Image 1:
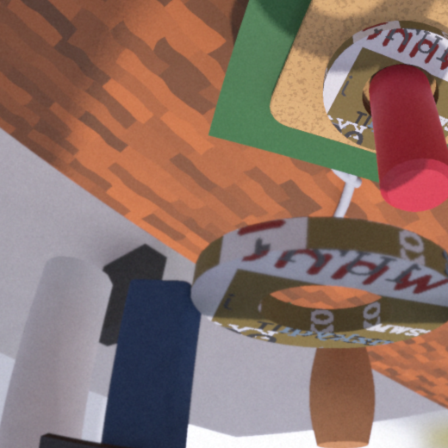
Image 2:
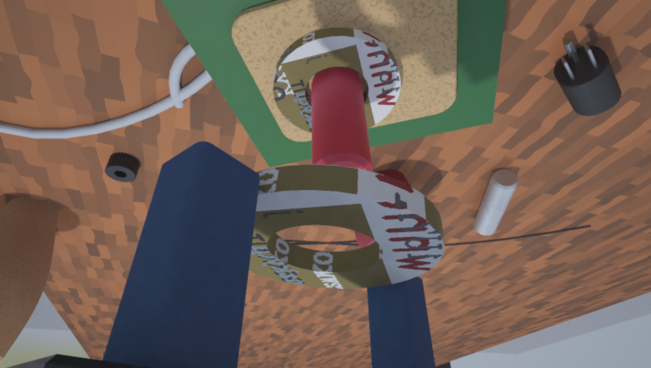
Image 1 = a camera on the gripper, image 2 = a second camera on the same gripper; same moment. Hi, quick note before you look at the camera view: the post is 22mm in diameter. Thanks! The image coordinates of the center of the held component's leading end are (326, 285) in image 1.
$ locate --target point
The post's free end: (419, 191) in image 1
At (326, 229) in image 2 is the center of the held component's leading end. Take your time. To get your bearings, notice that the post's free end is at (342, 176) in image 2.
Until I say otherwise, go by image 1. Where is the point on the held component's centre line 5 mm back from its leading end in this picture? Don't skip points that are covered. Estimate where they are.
(325, 308)
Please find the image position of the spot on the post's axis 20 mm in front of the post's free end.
(429, 250)
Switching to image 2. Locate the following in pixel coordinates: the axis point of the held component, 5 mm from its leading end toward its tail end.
(324, 247)
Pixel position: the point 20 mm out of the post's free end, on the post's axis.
(346, 225)
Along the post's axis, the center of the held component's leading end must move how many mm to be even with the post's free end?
36.4 mm
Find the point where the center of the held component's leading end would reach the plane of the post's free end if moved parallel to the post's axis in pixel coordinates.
(322, 122)
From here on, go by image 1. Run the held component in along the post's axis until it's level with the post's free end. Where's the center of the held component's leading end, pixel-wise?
(326, 162)
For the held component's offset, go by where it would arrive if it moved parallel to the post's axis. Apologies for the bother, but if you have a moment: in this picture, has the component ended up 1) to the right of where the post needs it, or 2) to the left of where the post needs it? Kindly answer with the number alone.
2
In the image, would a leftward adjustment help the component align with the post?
No
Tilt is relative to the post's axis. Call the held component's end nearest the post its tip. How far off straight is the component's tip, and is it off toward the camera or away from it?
5.9°, toward the camera
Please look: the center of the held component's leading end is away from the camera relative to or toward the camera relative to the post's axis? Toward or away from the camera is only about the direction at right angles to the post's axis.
Toward
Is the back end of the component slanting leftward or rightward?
It slants leftward.
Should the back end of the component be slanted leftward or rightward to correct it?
It should be slanted rightward.
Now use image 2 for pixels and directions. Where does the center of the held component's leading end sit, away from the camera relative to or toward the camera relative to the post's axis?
Toward
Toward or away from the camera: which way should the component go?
Away from the camera
